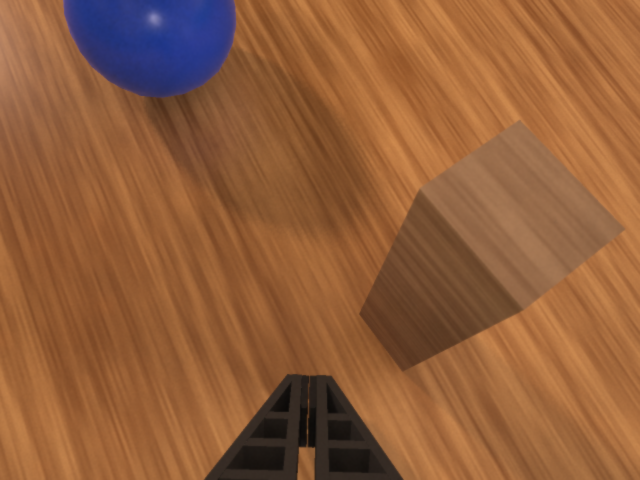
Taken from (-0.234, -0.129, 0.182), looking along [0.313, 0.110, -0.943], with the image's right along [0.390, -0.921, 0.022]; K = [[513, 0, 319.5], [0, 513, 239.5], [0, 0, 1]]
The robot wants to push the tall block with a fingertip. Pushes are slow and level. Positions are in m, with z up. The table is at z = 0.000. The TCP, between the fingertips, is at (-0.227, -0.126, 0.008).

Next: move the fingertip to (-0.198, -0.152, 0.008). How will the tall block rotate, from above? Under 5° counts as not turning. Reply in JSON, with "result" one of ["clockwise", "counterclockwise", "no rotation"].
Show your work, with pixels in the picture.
The push goes from (308, 394) to (413, 343).
In the picture, it goes mostly right.
The center of mass is at (441, 287). Projected to the push's height, it's at (409, 319).
The push's line passes below the center of mass.
Pushing right, below the center of mass, turns it counterclockwise.
Answer: {"result": "counterclockwise"}
